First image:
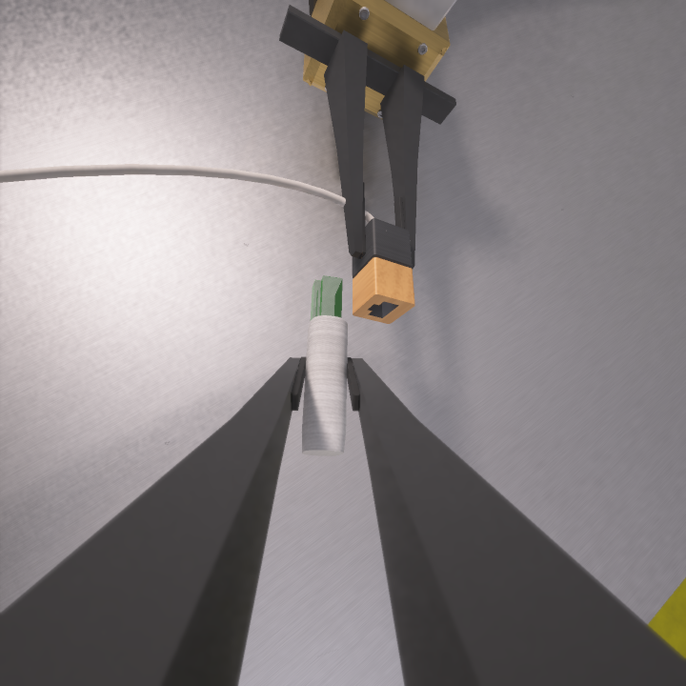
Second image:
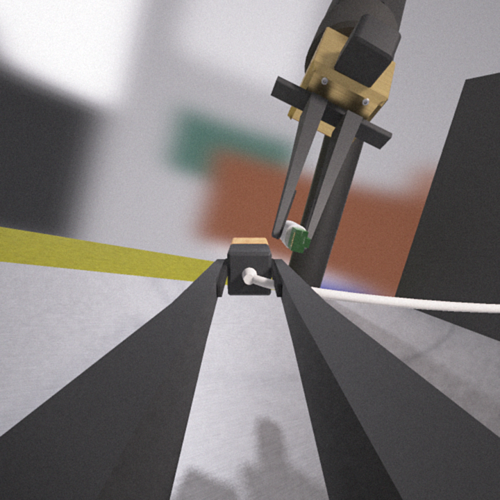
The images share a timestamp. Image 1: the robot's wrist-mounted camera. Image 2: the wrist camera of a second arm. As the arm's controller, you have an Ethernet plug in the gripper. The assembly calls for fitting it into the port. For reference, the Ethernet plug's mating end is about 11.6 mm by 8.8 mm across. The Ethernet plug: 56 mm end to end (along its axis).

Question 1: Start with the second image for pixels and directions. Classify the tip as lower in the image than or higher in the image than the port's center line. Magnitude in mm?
higher, 7.3 mm
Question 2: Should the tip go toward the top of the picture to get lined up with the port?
no
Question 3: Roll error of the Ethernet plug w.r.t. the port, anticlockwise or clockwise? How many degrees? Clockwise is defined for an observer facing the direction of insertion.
anticlockwise, 13°
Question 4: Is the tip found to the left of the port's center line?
no
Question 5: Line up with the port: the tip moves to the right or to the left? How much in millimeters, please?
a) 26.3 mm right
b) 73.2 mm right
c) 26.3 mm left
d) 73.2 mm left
c
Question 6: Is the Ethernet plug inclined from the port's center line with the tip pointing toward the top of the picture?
yes
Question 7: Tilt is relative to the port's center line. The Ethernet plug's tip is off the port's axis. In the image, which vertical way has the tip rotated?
Up
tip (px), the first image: (329, 285)
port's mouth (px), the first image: (383, 310)
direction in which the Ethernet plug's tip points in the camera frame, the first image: [0.02, -0.93, 0.38]
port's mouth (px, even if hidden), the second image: (249, 255)
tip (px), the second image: (299, 241)
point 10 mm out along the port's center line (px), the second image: (249, 251)
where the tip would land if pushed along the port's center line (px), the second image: (299, 241)
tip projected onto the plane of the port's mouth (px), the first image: (329, 284)
